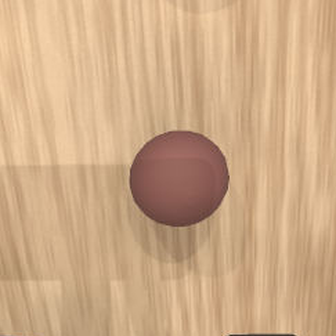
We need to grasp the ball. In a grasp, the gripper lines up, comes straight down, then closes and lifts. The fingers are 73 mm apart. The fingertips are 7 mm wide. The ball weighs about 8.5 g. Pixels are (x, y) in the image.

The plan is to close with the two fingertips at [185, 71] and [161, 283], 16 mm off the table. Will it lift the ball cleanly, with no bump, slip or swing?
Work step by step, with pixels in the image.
Way in: clear.
The fingers overlap it by 14 mm from their tips.
Width at the pads: 29 mm
Once gripped, the pads press on it about 10° from head-on.
Weight: about 8.5 g
Center of mass: [178, 178], 2 mm horizontally from the middle of where it's gripped
The pads can hold that.
Answer: Yes.
